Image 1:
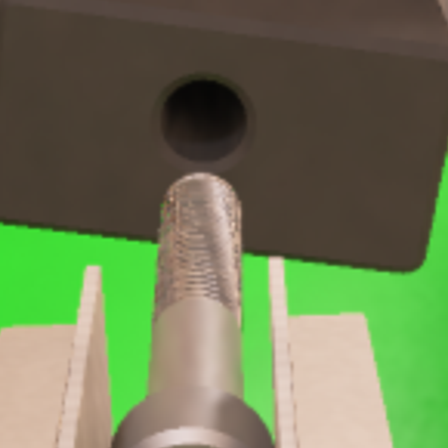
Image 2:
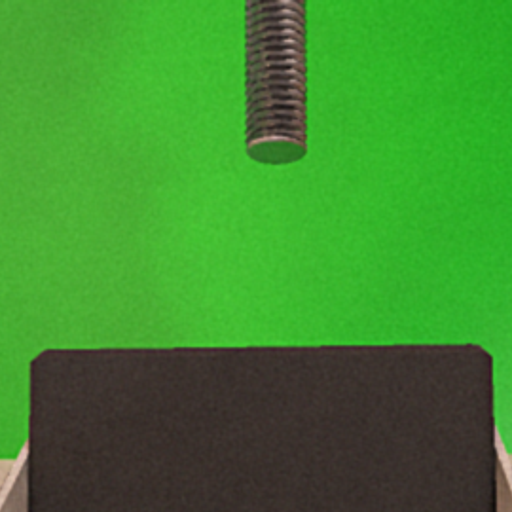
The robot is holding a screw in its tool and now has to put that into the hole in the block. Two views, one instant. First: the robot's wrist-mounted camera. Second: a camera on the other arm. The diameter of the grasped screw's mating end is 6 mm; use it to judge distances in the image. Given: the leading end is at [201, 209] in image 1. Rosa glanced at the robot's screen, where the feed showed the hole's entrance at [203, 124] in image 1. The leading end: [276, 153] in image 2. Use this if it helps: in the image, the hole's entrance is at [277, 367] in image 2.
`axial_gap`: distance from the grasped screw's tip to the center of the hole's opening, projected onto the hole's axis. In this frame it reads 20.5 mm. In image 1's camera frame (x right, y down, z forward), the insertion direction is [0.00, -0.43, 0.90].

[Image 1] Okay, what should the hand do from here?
It's lined up and straight, so slide it straight in.
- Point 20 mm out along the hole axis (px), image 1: [201, 209]
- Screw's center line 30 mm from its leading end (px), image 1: [195, 389]
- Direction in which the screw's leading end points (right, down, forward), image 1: [0.00, -0.43, 0.90]
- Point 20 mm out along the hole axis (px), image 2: [276, 159]
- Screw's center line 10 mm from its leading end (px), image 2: [275, 52]
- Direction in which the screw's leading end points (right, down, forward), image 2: [0.01, 0.99, -0.11]
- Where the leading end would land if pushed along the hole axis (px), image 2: [278, 367]
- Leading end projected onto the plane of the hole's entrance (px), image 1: [203, 122]
